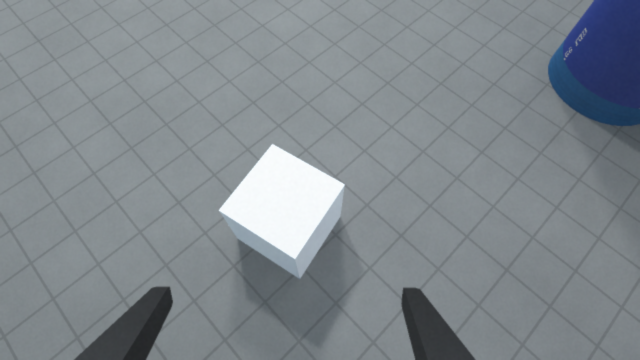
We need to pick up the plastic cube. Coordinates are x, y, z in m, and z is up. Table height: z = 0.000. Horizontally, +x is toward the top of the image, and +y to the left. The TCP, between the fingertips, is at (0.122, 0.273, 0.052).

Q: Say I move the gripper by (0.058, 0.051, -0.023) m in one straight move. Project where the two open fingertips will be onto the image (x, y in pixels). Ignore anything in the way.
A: (96, 161) and (257, 161)

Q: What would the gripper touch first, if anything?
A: The plastic cube
